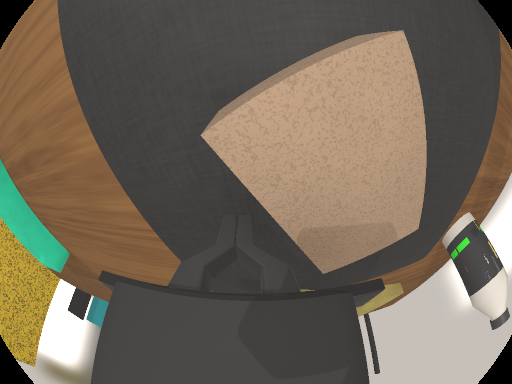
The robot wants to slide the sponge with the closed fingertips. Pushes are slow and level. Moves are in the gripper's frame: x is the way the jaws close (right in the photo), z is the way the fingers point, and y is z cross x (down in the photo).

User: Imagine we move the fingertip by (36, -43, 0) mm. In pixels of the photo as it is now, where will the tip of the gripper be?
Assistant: (316, 157)

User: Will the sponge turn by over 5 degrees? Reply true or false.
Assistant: true

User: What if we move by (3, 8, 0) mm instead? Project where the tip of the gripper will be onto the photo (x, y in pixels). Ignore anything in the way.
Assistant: (244, 232)

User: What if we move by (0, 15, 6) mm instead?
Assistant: (240, 231)

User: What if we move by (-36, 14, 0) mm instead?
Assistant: (185, 236)
